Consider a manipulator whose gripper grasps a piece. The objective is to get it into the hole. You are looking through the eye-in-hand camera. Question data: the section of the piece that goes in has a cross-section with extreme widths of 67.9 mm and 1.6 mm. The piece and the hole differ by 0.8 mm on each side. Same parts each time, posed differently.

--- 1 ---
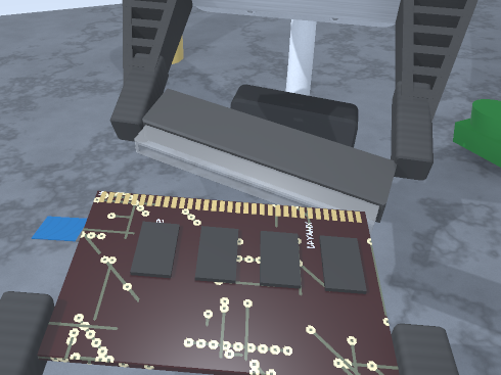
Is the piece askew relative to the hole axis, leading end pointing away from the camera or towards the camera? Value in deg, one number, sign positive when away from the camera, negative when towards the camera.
13

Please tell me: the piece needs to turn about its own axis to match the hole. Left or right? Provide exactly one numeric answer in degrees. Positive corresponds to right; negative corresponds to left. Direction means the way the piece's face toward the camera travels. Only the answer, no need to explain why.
0
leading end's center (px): (230,202)
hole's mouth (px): (244,186)
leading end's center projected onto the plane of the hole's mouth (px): (250,167)

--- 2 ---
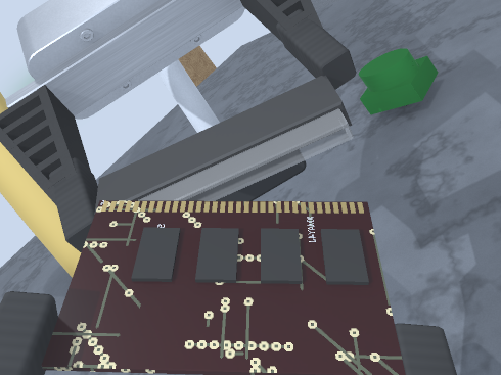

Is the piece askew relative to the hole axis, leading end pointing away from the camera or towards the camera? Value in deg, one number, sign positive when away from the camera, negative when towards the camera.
-3

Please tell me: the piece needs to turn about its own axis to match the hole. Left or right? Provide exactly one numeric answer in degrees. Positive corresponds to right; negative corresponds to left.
-22
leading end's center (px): (231,202)
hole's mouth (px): (225,187)
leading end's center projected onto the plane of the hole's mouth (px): (228,186)

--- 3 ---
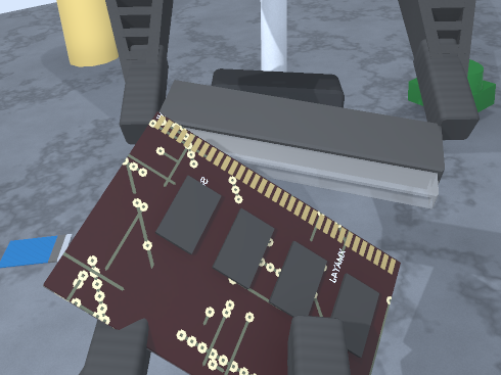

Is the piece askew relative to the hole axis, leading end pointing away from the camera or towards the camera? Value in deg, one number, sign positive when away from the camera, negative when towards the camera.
-11

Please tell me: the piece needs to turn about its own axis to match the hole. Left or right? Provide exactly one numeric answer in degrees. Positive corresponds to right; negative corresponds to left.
-24
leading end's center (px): (279,188)
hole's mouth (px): (288,175)
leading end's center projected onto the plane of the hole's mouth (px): (284,159)

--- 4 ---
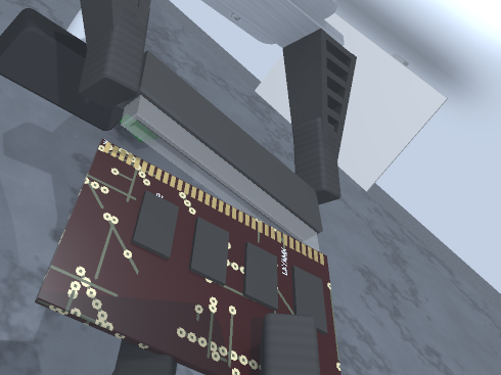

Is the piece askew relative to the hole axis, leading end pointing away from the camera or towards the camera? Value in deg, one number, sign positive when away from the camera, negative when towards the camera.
5

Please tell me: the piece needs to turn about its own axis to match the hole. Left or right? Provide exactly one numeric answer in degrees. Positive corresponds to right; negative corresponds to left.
15
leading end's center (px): (219,201)
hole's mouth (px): (230,195)
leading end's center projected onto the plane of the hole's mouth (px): (220,186)

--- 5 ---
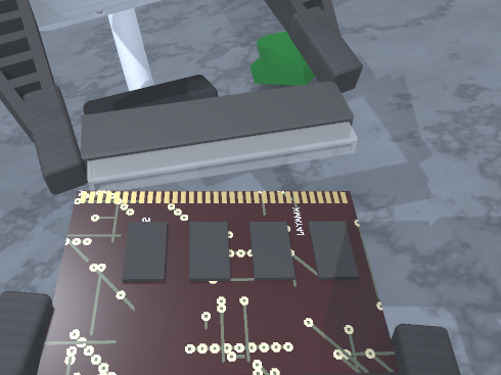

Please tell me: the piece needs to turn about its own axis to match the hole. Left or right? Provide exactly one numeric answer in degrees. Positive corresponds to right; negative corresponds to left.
-4
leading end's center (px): (215,192)
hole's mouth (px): (228,167)
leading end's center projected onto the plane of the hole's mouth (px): (209,166)

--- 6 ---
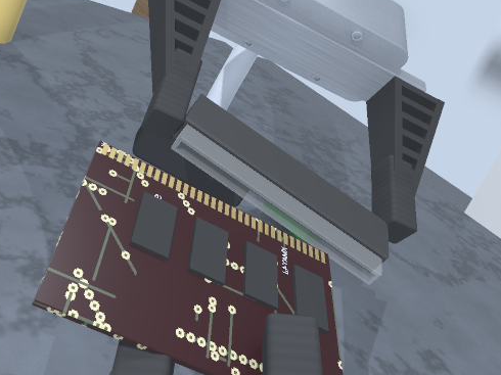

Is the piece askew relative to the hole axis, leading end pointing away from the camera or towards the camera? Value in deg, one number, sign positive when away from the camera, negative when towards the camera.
-4

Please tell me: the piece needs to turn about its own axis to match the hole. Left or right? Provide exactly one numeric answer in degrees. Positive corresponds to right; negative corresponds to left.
-1
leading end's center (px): (219,201)
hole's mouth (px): (276,212)
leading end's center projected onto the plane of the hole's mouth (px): (236,160)

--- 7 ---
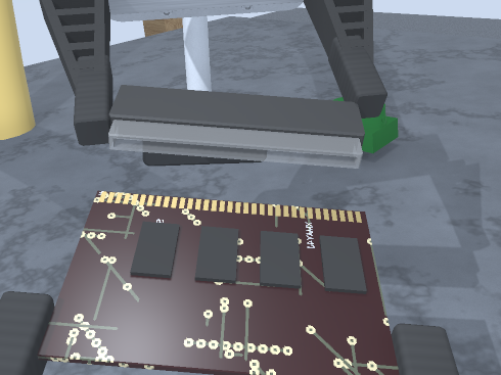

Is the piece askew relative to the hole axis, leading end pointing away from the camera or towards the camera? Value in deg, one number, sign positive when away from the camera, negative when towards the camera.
0

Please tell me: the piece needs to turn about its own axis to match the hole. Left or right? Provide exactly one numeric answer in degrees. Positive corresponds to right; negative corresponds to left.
0
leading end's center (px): (230,202)
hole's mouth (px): (234,152)
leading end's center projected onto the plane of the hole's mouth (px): (234,152)

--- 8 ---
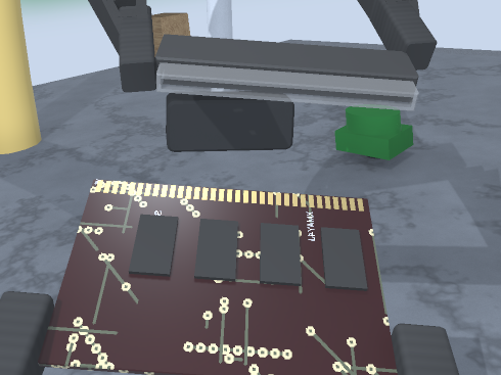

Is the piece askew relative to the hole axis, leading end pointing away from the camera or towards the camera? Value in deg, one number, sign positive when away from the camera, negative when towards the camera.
-12

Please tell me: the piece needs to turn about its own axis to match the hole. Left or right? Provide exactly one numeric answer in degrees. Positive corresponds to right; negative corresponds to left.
0
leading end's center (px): (230,190)
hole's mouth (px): (285,93)
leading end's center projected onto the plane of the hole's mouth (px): (234,132)
